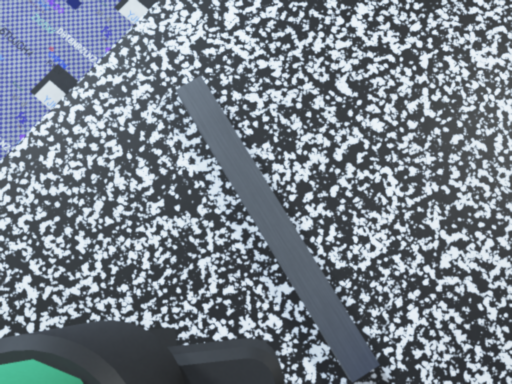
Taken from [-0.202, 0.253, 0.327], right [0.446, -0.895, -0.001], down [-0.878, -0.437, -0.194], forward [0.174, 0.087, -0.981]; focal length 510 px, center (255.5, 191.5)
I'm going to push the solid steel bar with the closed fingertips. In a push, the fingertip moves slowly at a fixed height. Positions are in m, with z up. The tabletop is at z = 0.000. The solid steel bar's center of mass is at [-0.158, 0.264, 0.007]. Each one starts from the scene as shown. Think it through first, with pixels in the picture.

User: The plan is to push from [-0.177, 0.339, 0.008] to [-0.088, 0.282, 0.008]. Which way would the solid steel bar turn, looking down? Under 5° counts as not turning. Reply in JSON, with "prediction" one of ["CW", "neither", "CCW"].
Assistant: Center of mass: [272, 221]
Path: [152, 196] to [293, 115]
Looking along the push, its line passes 0.053 m left of the center of mass.
Pushing on the left turns it clockwise.
Answer: {"prediction": "CW"}

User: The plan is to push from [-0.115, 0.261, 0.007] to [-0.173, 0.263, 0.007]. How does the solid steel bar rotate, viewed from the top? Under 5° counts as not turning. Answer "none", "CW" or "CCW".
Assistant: Center of mass: [272, 221]
Path: [305, 164] to [262, 243]
Looking along the push, its line passes 0.002 m left of the center of mass.
That leaves almost no lever to turn it.
Answer: none
